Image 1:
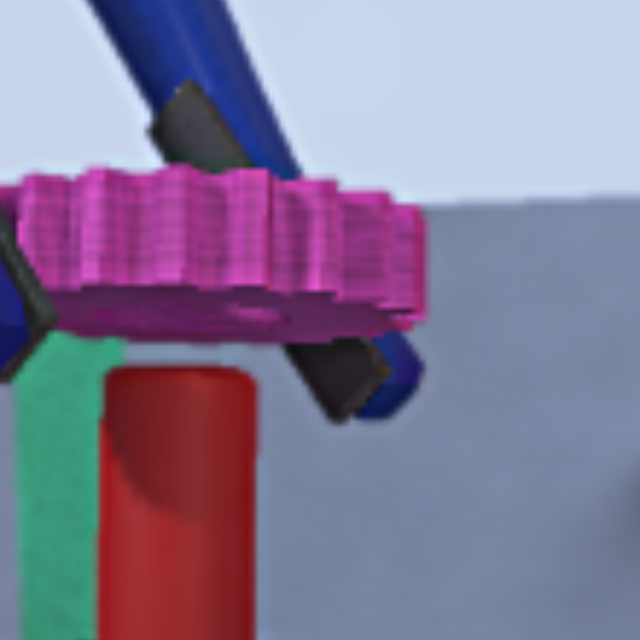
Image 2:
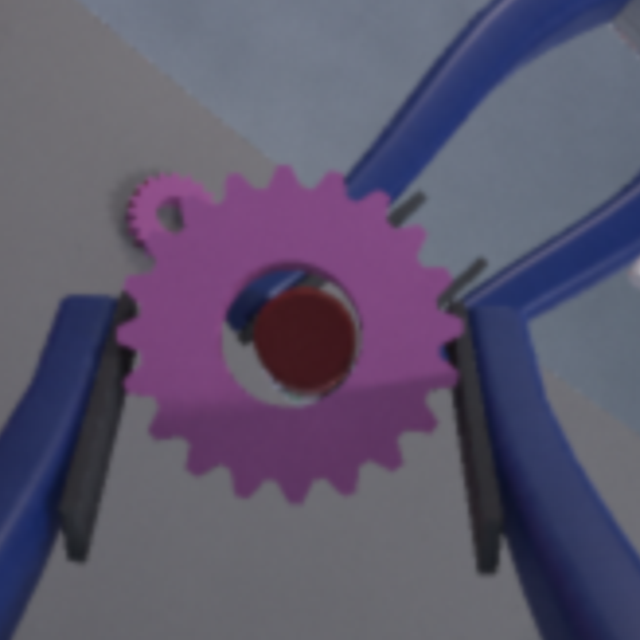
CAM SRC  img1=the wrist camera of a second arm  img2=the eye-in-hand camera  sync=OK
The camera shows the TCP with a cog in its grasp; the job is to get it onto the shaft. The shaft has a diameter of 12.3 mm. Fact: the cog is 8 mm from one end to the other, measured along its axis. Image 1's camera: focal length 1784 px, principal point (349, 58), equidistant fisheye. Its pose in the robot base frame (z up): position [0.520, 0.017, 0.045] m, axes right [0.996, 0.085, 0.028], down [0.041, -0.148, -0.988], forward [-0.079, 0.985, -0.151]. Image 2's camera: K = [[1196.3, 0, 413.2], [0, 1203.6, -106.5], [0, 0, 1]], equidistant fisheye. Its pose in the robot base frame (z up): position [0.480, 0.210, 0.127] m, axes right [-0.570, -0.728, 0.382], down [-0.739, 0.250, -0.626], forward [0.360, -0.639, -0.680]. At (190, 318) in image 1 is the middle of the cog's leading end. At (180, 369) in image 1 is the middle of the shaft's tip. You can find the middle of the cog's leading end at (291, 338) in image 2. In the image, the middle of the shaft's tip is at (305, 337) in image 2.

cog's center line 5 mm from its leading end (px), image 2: (289, 335)
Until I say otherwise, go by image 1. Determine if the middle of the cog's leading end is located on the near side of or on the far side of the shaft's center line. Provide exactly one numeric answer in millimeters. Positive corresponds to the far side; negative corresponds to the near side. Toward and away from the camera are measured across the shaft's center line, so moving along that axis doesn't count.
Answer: 1.4
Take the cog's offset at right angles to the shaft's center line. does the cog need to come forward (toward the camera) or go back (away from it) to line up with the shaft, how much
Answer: forward, 1.4 mm
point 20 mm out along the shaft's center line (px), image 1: (186, 121)
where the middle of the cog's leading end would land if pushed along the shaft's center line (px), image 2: (291, 340)
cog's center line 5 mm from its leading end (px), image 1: (192, 256)
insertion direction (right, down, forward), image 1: [-0.01, 0.96, -0.28]
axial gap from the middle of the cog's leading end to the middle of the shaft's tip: 4.3 mm
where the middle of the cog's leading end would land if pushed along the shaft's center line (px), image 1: (189, 372)
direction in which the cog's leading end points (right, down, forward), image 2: [-0.07, 0.42, 0.90]
